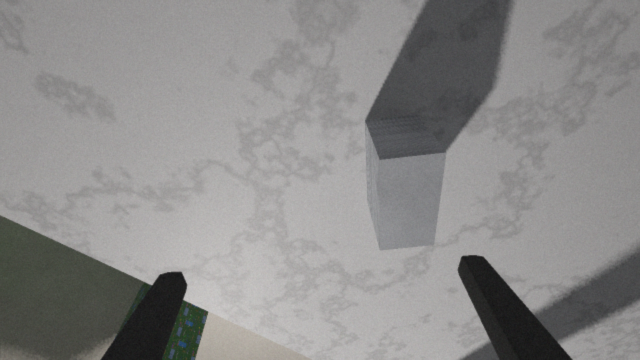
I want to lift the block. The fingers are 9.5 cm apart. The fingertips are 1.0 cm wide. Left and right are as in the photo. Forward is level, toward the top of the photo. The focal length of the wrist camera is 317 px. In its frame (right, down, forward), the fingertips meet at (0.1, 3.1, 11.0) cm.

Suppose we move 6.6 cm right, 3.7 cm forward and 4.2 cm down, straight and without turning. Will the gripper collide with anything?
No
